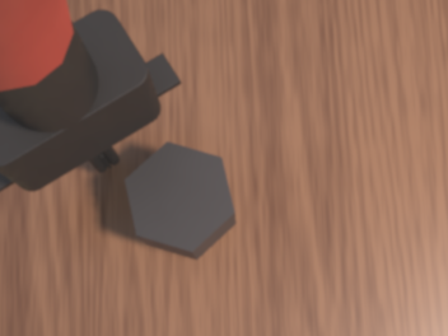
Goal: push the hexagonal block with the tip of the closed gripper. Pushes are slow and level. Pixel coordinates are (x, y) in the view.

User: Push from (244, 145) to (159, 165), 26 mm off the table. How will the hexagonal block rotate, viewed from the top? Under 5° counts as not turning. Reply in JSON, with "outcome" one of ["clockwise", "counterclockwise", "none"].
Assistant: {"outcome": "counterclockwise"}
